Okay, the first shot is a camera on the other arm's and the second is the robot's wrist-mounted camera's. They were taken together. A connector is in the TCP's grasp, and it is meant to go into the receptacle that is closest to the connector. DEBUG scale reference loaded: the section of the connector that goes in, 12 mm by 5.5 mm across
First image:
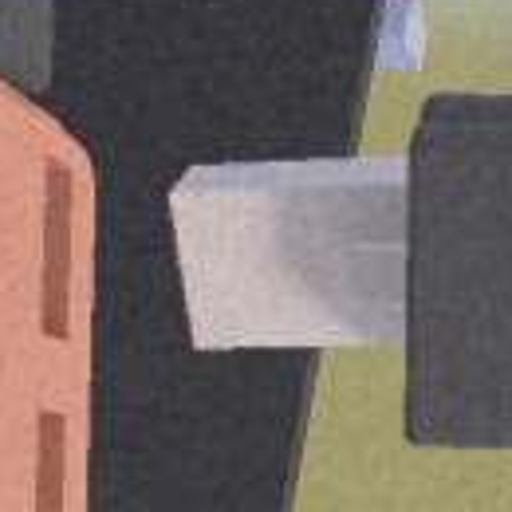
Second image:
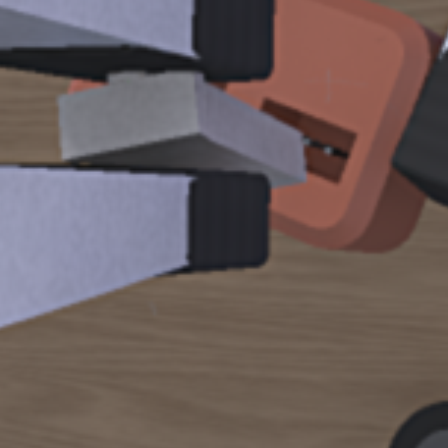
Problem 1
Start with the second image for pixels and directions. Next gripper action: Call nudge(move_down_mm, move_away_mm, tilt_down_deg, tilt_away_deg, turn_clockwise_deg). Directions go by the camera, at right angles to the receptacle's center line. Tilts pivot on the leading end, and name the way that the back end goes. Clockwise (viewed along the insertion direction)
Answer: nudge(-4.2, -0.6, 5, 1, 31)
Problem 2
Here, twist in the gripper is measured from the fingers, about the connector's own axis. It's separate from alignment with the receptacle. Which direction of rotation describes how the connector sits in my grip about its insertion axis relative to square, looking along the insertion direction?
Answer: Counterclockwise
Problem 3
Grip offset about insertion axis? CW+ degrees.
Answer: -11°
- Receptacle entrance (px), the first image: (57, 249)
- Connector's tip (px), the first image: (190, 257)
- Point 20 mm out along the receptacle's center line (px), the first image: (334, 248)
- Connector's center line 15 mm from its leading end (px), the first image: (392, 251)
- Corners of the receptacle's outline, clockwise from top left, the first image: (45, 151), (73, 169), (67, 342), (40, 333)
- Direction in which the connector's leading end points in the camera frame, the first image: [-0.96, 0.00, 0.27]
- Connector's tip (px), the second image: (254, 167)
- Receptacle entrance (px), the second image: (301, 140)
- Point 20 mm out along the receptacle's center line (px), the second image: (218, 117)
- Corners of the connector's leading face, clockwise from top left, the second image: (202, 153), (302, 133), (308, 182), (206, 201)
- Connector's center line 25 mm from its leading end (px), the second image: (142, 120)
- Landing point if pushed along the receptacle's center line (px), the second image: (288, 174)
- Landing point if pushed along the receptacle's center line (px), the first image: (75, 257)
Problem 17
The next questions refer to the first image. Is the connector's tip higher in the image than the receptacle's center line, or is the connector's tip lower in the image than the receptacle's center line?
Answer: Lower
